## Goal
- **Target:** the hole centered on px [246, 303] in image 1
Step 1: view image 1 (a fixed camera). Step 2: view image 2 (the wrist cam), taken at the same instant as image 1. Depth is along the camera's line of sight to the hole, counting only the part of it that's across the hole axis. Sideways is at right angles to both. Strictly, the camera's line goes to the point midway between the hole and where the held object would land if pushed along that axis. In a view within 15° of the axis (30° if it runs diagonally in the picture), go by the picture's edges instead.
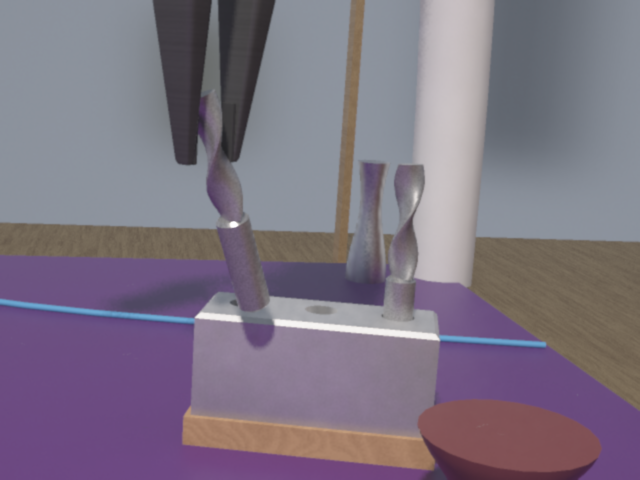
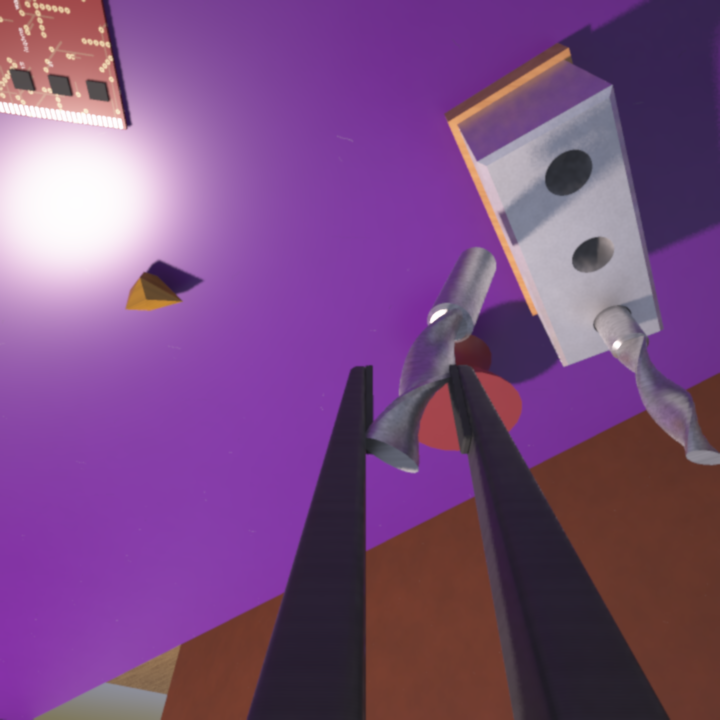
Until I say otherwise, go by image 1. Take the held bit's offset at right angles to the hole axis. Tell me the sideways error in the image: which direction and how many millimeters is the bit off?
Right, 3.8 mm

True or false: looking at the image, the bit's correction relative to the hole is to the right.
False

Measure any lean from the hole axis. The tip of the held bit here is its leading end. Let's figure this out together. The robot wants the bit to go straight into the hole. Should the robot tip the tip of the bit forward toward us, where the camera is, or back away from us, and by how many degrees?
Forward toward us, 16 degrees.

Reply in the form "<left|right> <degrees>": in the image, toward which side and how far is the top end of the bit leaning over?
left 16

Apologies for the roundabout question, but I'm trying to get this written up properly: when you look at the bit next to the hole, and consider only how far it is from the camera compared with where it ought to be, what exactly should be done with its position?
Move it farther from the camera

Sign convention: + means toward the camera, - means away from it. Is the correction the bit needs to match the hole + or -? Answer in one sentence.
The correction is -.

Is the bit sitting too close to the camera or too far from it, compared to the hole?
Too close
